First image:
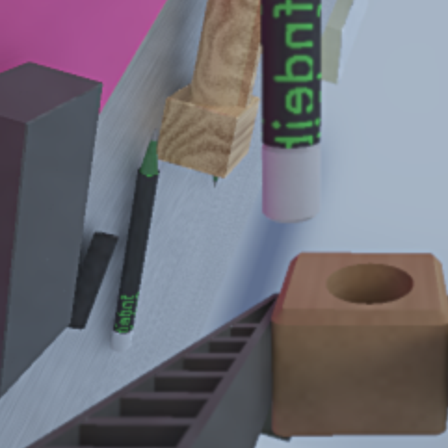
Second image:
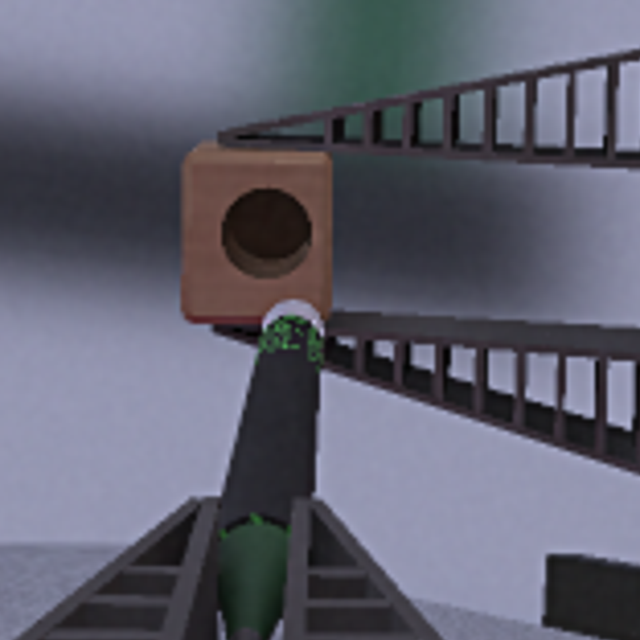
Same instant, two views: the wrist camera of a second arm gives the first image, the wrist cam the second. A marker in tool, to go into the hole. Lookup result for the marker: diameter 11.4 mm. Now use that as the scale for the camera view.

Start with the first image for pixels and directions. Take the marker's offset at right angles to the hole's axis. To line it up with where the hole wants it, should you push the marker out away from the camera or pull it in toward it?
Push out
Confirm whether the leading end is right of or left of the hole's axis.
Left
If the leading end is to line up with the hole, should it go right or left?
Right
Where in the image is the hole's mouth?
(370, 282)
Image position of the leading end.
(291, 214)
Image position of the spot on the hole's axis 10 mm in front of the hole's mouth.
(370, 238)
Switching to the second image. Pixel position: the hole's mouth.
(266, 233)
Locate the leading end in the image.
(293, 328)
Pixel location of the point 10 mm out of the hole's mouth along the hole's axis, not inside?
(264, 241)
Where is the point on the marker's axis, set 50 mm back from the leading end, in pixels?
(283, 395)
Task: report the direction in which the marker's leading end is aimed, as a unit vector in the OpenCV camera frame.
[0.00, 0.00, 1.00]
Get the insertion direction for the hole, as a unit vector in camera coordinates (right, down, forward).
[0.00, 0.00, 1.00]
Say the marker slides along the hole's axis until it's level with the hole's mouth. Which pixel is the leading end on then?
(295, 311)
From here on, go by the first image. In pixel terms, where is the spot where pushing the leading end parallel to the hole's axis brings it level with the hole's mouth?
(291, 296)
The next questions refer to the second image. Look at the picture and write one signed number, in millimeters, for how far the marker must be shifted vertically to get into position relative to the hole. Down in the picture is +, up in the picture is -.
-15.7 mm
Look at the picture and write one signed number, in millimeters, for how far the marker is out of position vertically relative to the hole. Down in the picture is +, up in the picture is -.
+15.7 mm
